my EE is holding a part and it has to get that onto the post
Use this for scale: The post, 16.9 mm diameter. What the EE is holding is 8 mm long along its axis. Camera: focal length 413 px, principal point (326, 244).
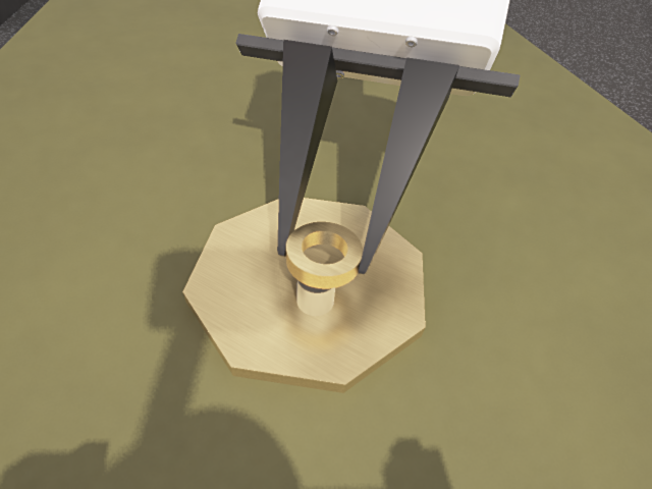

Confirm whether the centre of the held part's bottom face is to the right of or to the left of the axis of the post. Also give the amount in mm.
Right, 2.2 mm

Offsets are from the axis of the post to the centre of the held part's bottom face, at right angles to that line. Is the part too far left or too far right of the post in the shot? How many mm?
Right, 2.2 mm
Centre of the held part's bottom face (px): (323, 260)

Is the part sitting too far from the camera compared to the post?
Yes

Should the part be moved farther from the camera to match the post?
No
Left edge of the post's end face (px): (297, 276)
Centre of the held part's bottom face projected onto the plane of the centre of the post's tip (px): (323, 263)

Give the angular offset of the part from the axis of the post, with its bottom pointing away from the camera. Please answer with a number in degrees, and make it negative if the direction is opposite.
-1
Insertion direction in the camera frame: [-0.06, 0.70, 0.71]
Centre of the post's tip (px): (316, 277)
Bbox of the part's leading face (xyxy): [286, 234, 360, 289]
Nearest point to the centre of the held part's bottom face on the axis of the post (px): (317, 274)
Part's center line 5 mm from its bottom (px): (324, 252)
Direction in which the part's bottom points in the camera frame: [-0.08, 0.71, 0.70]
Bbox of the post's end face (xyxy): [297, 263, 336, 293]
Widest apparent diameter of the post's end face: 39 px
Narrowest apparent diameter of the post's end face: 30 px
